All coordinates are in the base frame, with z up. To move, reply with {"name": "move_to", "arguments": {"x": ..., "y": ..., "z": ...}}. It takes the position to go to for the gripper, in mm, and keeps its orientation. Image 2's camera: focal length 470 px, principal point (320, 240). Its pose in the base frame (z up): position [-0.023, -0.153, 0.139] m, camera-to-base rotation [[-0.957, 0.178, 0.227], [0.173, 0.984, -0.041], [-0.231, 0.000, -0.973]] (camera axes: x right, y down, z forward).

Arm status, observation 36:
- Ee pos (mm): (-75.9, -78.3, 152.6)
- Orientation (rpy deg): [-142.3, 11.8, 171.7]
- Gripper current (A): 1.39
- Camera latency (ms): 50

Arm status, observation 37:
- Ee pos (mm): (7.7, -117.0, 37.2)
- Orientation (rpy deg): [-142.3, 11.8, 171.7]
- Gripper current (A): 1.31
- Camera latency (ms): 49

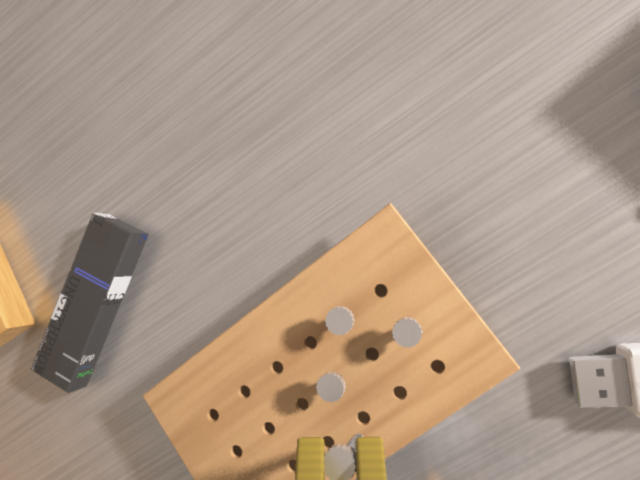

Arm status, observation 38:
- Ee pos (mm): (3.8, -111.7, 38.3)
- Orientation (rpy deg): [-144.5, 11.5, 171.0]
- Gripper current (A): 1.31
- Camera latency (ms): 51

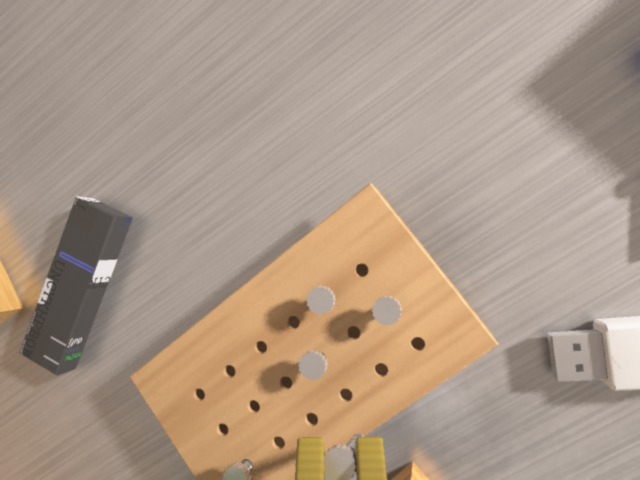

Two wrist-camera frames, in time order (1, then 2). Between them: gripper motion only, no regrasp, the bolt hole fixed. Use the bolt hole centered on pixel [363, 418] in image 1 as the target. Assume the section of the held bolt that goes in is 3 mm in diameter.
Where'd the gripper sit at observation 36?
(-75.9, -78.3, 152.6)
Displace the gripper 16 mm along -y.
{"name": "move_to", "arguments": {"x": 3.8, "y": -127.7, "z": 38.3}}
